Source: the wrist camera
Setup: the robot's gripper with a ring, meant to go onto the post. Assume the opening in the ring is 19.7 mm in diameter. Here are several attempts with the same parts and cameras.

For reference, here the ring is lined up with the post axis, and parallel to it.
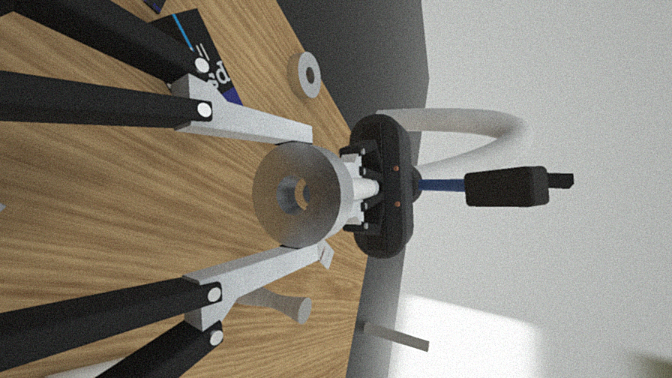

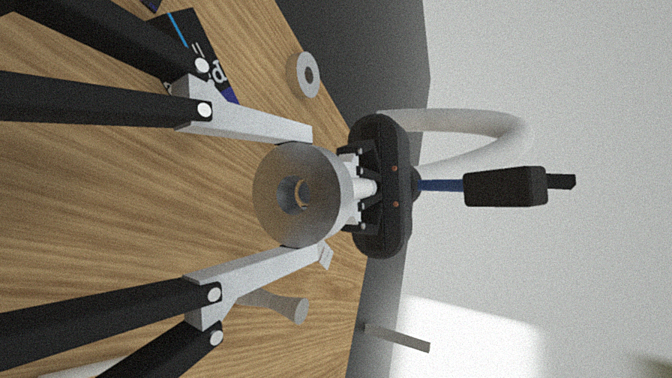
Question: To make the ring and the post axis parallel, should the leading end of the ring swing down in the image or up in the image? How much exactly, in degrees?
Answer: 0.2° down

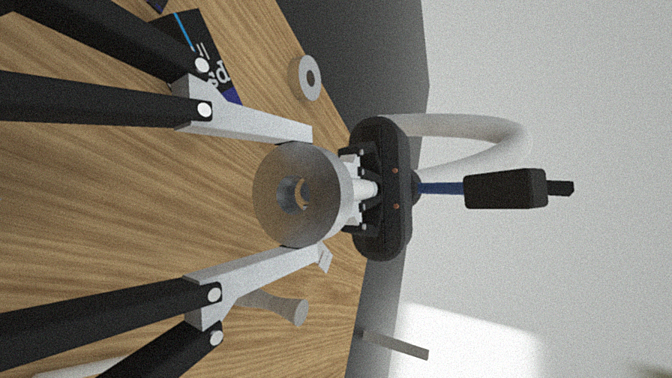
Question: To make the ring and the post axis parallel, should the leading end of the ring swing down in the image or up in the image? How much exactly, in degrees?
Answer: 0.1° down

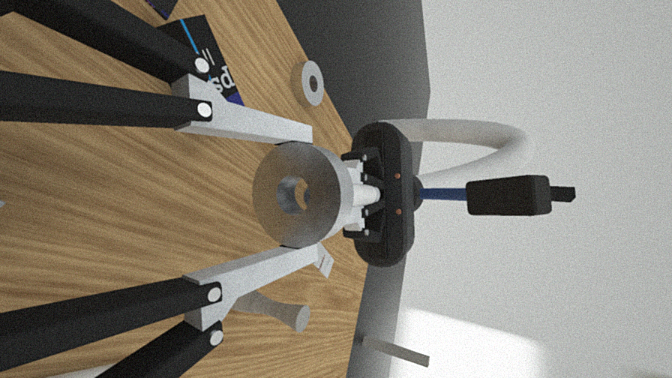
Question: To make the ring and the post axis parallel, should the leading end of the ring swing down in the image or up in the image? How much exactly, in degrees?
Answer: 2.4° down

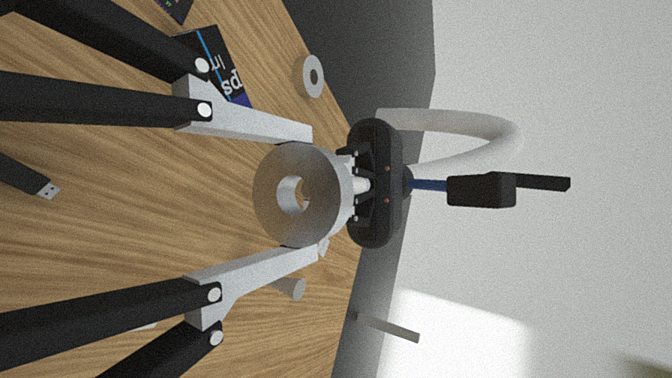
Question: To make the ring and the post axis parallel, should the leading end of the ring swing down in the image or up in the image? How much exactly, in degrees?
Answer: 0.4° up

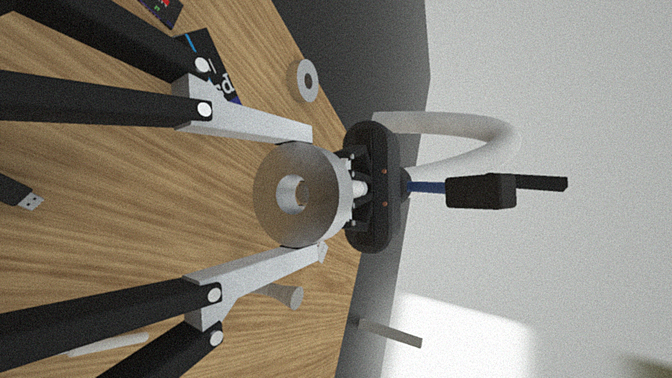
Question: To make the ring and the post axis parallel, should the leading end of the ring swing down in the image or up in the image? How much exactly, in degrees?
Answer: 3.0° up
